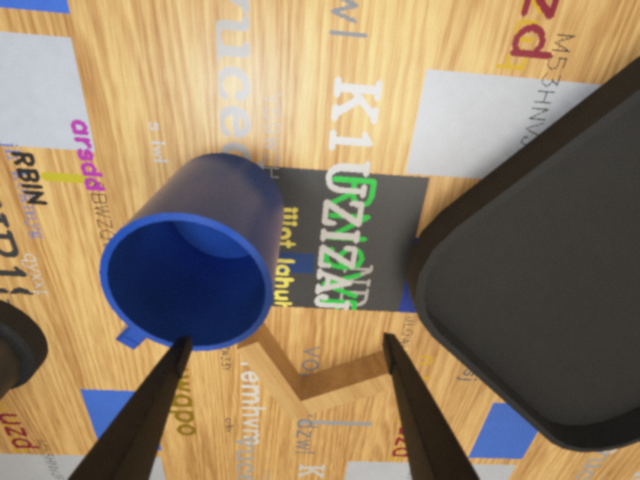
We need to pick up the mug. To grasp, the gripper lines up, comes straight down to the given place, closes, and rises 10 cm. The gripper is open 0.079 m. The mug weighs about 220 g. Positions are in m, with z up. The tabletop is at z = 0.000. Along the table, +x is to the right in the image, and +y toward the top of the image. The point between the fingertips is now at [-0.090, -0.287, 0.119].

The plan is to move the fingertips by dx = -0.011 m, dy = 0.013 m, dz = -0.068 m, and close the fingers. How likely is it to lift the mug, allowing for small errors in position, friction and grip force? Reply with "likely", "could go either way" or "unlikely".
likely
